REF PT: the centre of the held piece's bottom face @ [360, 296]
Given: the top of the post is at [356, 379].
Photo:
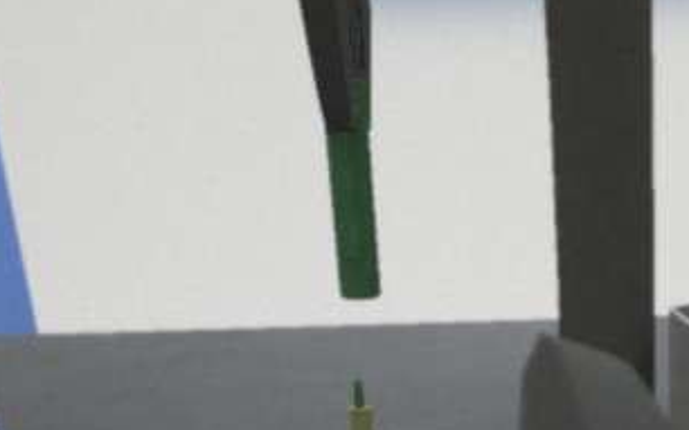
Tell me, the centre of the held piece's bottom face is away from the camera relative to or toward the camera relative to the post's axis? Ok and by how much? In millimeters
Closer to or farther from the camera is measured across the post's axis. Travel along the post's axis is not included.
Can't tell exactly from this view: somewhere between 1 mm away and 13 mm away. A closer look or another angle would help.
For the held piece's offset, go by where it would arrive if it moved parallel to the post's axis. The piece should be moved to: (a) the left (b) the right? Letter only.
a
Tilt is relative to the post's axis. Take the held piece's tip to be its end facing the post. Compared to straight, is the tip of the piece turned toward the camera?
No
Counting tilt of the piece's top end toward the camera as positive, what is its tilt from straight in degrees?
5°
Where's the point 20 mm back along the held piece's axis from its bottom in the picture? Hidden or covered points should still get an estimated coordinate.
[353, 209]
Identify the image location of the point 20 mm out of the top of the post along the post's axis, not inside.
[348, 296]
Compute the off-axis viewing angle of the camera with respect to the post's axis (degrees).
79 deg
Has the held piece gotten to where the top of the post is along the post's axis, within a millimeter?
no
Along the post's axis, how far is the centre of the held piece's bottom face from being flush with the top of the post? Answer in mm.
19 mm
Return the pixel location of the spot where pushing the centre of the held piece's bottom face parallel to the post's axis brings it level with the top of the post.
[368, 376]
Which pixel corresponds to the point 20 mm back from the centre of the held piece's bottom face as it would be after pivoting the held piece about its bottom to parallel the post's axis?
[352, 208]
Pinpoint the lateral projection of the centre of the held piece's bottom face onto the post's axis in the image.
[348, 298]
